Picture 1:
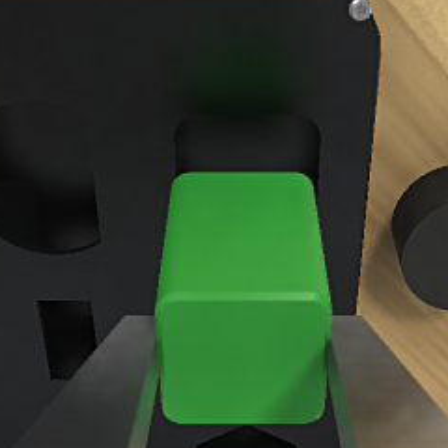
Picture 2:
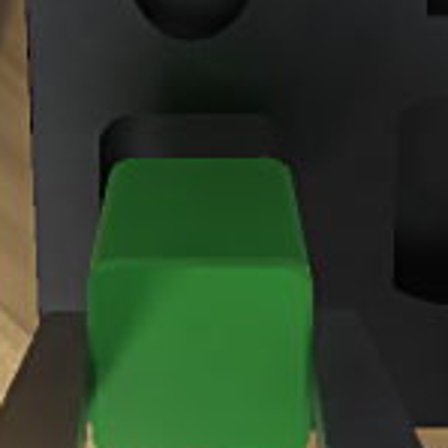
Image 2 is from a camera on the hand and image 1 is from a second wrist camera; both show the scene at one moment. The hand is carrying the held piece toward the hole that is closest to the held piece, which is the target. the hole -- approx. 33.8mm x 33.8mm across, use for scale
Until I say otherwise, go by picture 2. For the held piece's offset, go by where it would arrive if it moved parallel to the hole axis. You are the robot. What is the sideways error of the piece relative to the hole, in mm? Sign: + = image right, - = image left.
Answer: +1.1 mm
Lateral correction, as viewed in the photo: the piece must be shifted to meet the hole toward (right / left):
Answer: Left
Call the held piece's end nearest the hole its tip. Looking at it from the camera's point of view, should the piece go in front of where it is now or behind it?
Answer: behind
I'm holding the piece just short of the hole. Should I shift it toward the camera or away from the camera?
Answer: I should shift it away from the camera.
